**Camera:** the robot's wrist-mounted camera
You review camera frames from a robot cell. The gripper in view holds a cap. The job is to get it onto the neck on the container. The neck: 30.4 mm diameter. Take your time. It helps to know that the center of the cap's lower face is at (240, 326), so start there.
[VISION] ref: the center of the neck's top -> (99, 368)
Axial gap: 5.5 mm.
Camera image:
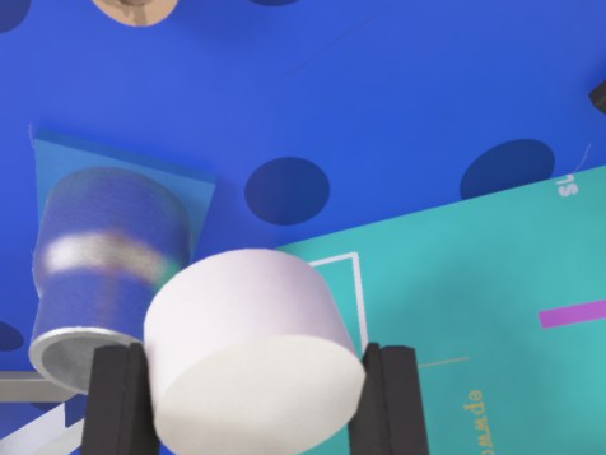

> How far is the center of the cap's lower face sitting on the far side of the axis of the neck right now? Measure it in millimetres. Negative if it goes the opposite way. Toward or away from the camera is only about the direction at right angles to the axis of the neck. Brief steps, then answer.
Leading end at (240, 326), neck at (99, 368)
Gap along the axis ≈ 5.5 mm
Pushed straight on, it lands at (240, 302)
Its miss has a component of 79.4 px closer to the camera
Scale that way ≈ 2.67 px/mm
Offset = 79.4 / 2.67 = 29.7 mm
Final answer: -29.7
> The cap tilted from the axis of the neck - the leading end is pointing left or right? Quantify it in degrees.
10 deg left
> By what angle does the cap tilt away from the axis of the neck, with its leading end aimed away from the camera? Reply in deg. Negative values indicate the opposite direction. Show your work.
Leading end at (240, 326)
10 mm back along its center line: (251, 367)
If it were straight, that would be at (239, 374)
The difference has a component of 6.0 px closer to the camera
At about 3.06 px/mm, that's 6.0 / 3.06 = 2.0 mm
Its back end leans asin(2.0 / 10) = 12° that way, so its leading end points farther from the camera
Final answer: 12
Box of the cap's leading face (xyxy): [144, 247, 331, 386]
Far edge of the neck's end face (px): (102, 397)
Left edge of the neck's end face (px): (31, 361)
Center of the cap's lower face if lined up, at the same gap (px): (96, 389)
